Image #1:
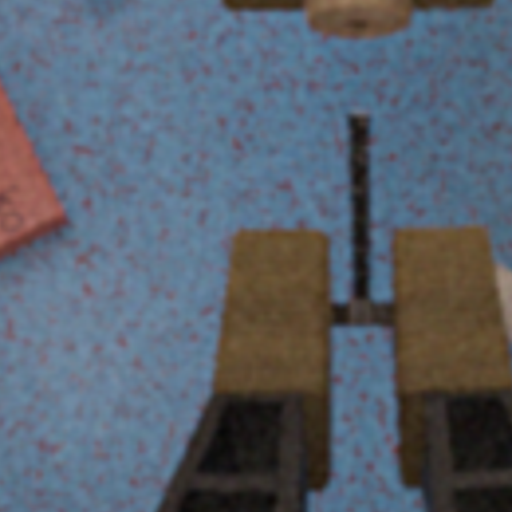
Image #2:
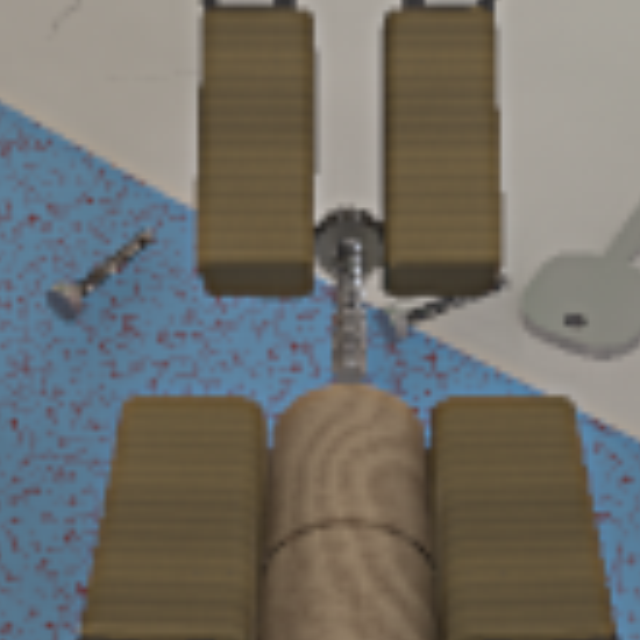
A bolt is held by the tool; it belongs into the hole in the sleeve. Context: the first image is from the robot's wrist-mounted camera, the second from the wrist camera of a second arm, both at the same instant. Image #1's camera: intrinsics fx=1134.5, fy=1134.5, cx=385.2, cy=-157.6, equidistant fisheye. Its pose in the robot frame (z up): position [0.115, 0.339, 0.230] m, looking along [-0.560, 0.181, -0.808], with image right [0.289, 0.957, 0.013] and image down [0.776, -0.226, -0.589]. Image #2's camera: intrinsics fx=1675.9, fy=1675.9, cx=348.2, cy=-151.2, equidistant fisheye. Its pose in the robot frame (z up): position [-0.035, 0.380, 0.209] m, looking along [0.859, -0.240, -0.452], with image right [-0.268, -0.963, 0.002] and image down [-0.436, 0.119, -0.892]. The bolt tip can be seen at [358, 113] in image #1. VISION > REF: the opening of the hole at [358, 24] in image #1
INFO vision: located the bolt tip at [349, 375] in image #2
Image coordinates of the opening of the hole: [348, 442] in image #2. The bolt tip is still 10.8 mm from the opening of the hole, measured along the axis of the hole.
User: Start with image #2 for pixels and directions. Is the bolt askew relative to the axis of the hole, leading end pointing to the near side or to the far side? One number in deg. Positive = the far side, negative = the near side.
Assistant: -3

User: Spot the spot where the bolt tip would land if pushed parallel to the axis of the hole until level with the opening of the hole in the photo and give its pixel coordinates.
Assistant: [349, 452]

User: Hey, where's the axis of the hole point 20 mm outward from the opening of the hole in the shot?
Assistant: [348, 306]

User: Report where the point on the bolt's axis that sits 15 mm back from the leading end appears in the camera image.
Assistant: [349, 288]

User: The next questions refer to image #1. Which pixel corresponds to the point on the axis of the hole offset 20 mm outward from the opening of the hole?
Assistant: [360, 188]

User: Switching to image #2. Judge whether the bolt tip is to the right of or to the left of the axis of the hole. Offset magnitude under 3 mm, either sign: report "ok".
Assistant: ok

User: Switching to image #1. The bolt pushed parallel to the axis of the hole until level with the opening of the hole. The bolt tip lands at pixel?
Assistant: [357, 27]

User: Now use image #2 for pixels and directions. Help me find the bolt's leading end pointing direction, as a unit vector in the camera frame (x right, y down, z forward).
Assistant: [0.00, 0.27, -0.96]

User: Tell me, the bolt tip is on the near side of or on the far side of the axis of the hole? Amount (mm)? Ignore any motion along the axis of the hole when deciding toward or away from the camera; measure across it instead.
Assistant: 1 mm to the far side

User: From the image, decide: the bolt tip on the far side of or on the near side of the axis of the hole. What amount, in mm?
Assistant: 1 mm to the far side
